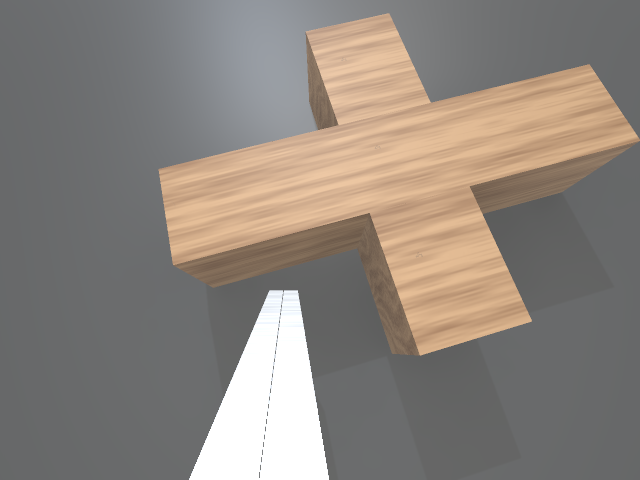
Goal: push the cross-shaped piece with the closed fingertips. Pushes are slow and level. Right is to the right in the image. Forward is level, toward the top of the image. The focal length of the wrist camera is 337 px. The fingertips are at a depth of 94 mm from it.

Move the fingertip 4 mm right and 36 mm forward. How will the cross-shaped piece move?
It slides, and turns clockwise by about 15° (seen from above).

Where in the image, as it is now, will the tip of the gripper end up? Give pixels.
(301, 188)

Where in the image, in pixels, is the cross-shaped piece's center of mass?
(390, 182)
